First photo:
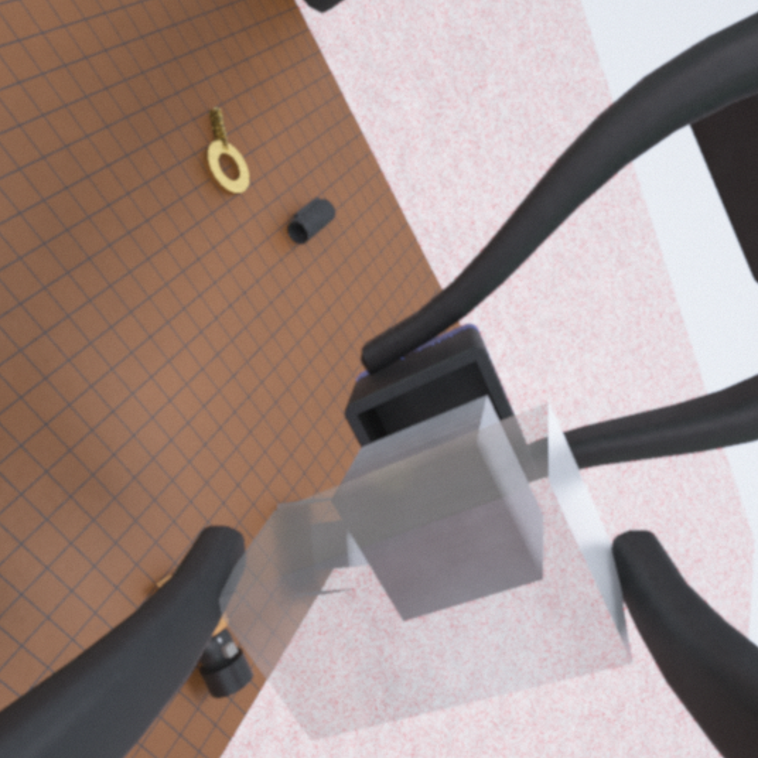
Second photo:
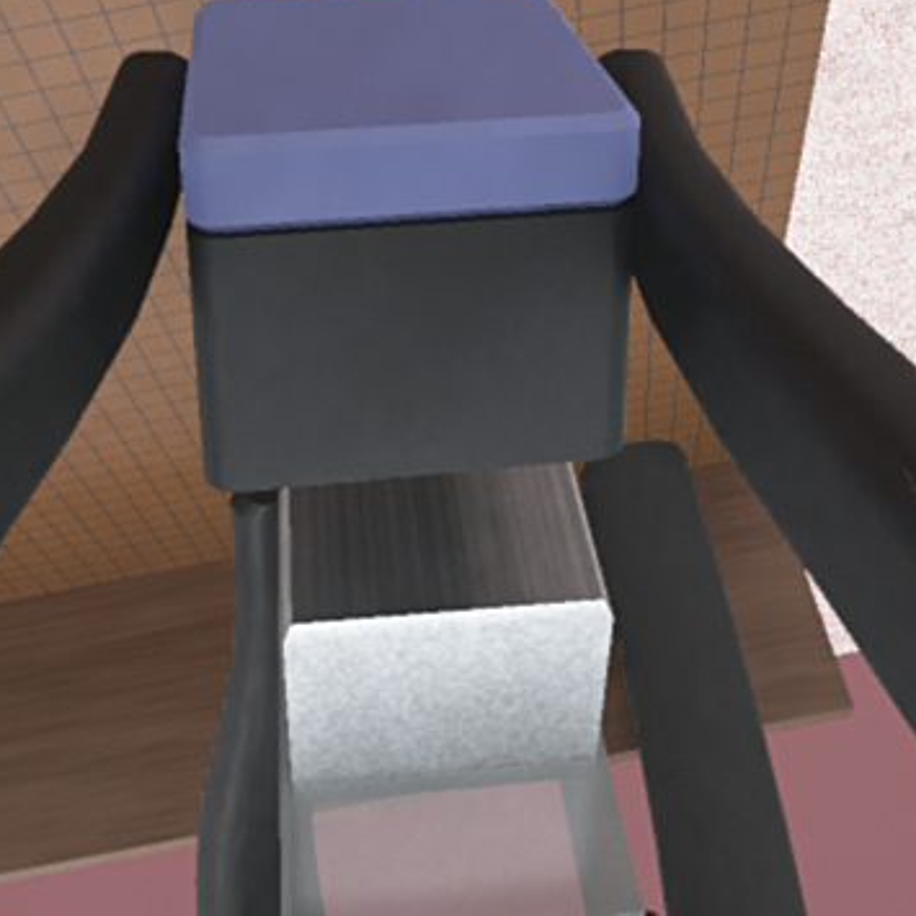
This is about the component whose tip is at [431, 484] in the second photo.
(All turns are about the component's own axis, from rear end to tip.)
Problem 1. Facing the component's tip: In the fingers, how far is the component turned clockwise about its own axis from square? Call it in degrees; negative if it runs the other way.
27
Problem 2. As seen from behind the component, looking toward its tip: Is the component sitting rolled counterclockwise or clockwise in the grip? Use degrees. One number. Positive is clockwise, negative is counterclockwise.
-27
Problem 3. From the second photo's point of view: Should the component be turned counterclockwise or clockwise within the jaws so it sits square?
counterclockwise
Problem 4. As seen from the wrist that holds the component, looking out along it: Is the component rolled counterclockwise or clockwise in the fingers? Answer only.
counterclockwise
